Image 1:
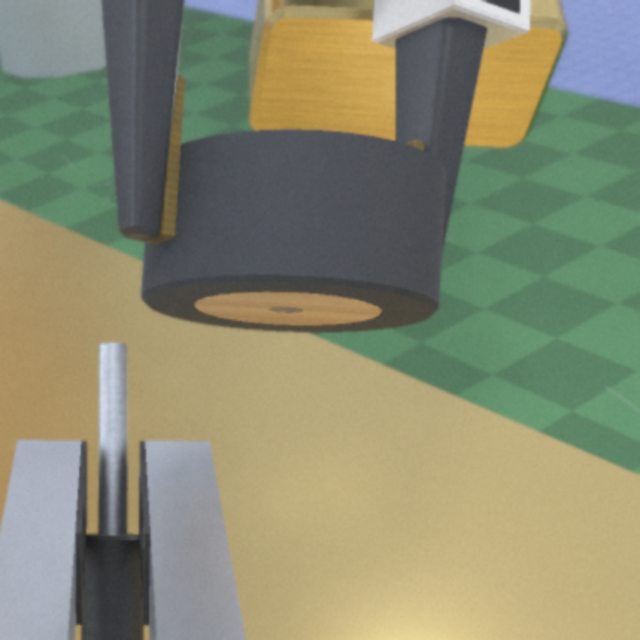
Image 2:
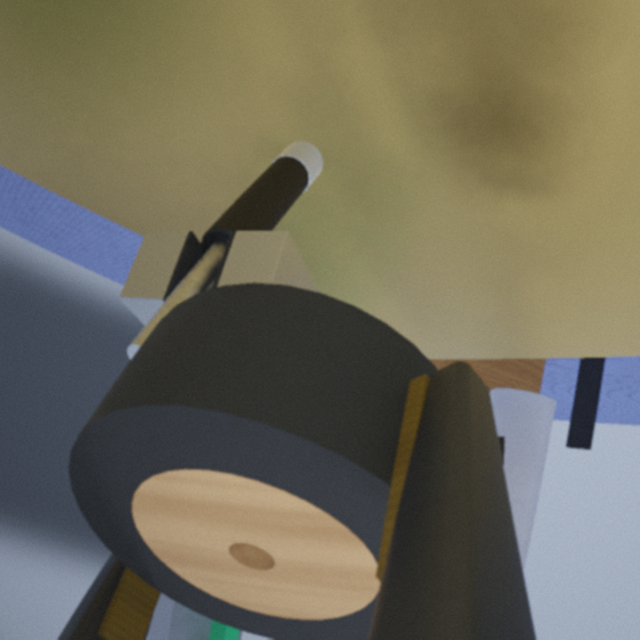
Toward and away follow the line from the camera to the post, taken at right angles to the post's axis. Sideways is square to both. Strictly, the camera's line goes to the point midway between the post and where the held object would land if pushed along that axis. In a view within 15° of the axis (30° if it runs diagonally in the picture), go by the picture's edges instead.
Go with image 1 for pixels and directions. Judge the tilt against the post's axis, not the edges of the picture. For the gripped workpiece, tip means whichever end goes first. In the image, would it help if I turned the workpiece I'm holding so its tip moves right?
Yes
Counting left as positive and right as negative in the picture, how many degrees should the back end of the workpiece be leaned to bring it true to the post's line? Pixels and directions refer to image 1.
3°
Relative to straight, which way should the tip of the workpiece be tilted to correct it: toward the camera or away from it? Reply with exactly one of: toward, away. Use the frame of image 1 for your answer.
away
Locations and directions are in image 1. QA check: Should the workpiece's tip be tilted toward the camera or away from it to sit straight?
The tip should be tilted 2° away from the camera.
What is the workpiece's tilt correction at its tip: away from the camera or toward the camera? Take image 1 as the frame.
The tip needs 2° away from the camera.
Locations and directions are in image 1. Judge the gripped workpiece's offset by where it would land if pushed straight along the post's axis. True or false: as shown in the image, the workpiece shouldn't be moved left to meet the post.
False
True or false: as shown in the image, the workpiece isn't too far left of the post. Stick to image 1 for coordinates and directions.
True
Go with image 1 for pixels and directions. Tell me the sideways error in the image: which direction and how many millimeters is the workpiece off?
Right, 26.8 mm
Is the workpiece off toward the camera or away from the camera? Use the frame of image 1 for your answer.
toward the camera
